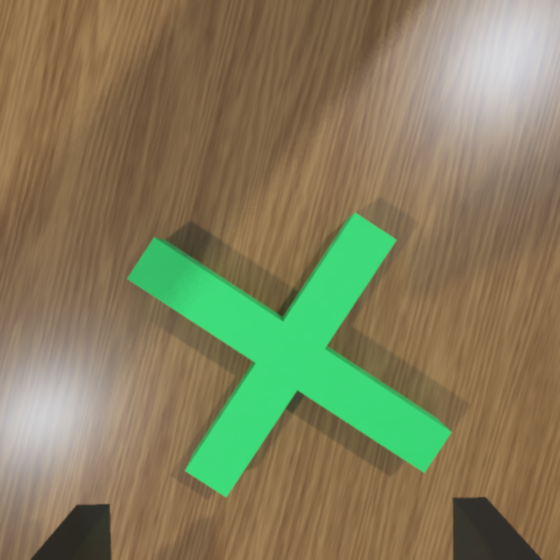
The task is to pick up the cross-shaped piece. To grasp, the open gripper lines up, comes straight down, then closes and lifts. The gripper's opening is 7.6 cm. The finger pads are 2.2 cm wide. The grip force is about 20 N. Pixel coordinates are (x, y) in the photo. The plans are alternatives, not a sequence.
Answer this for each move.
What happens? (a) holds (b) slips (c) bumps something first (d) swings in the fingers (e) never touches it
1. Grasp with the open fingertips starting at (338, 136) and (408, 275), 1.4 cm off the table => b
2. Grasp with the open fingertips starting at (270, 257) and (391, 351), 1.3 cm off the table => a
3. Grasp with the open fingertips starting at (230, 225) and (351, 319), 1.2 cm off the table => a
